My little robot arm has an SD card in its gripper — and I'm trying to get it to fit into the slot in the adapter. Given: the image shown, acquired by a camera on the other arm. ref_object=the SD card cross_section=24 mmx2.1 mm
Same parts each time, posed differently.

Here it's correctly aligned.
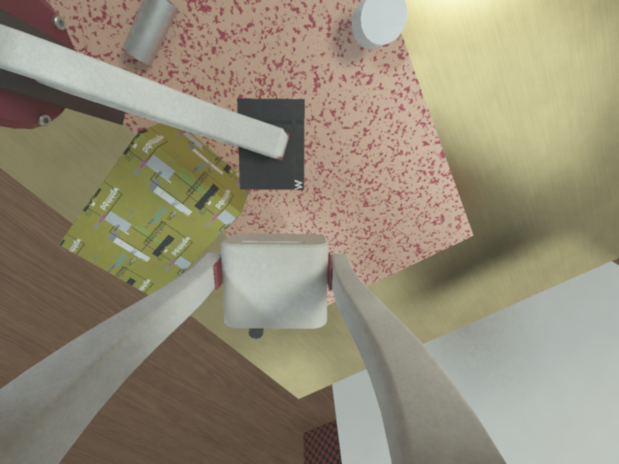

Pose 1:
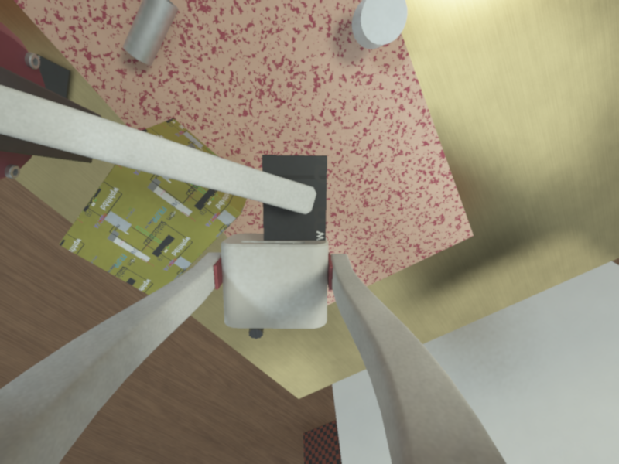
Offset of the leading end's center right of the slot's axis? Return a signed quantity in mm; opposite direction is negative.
8.5

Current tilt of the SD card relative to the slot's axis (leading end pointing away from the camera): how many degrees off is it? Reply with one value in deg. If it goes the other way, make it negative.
0

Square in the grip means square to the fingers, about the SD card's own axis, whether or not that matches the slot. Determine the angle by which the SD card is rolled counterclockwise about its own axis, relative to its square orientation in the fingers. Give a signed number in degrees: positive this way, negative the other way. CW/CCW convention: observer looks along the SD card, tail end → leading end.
-11

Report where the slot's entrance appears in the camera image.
(273, 242)

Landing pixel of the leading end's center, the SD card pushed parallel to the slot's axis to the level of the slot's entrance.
(294, 242)

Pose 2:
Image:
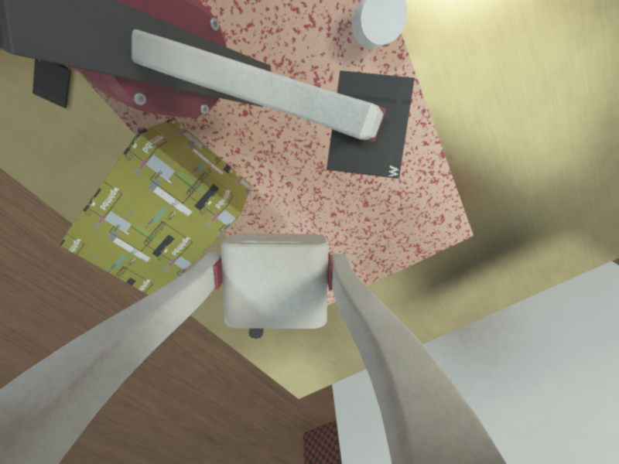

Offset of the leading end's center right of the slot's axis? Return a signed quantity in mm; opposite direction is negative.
31.7

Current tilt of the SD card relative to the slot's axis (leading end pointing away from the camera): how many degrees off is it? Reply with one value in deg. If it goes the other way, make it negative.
-6

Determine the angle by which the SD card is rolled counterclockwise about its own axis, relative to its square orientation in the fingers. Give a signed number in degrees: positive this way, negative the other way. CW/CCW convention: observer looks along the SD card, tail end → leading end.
25

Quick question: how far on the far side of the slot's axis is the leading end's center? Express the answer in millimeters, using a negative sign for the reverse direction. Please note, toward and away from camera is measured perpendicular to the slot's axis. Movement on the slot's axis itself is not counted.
-11.2

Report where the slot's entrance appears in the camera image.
(273, 242)

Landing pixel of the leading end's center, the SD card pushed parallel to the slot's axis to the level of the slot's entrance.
(359, 249)

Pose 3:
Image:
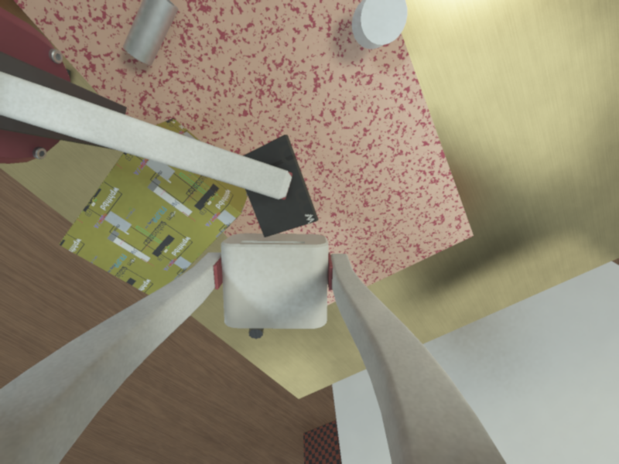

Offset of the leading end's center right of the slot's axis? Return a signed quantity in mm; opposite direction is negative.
6.7

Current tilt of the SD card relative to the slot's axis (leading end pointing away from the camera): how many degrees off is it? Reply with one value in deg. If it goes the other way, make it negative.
-4

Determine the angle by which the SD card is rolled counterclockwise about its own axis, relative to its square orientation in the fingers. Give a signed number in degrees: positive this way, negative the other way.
-26

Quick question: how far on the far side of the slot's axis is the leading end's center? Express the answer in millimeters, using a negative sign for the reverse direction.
-2.7

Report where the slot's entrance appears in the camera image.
(273, 242)

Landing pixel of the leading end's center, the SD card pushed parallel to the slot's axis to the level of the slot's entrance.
(290, 243)
